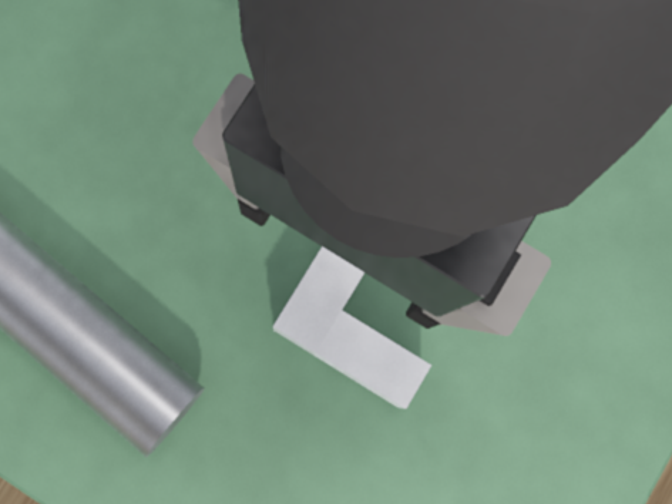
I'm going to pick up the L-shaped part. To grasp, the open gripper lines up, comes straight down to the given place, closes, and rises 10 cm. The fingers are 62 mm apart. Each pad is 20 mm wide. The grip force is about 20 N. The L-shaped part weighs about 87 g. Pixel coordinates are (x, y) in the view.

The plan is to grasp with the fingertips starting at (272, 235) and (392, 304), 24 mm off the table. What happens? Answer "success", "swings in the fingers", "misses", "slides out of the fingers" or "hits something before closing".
success
